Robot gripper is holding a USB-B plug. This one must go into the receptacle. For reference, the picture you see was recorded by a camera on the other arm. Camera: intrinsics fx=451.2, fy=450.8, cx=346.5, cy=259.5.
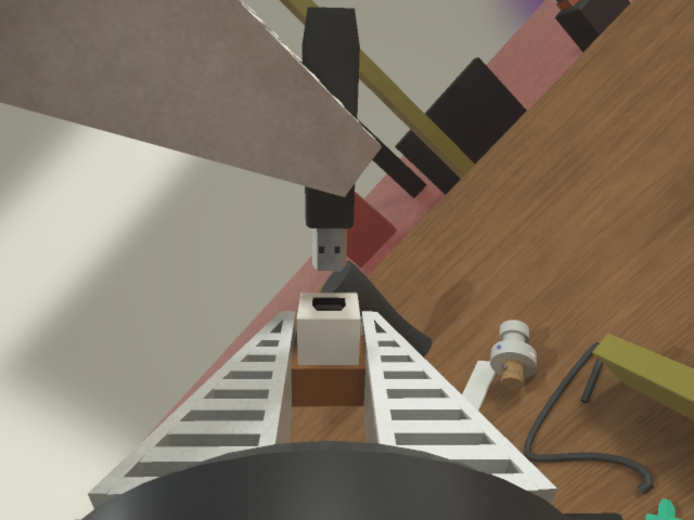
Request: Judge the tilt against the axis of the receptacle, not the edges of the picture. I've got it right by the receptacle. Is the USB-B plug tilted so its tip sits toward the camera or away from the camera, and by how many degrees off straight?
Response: Tip away from the camera, 9°
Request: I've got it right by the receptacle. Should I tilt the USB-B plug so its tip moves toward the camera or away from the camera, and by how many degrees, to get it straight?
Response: Tip toward the camera, 9°
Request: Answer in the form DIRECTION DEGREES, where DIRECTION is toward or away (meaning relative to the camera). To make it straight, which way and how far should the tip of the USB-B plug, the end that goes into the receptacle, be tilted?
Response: toward 9
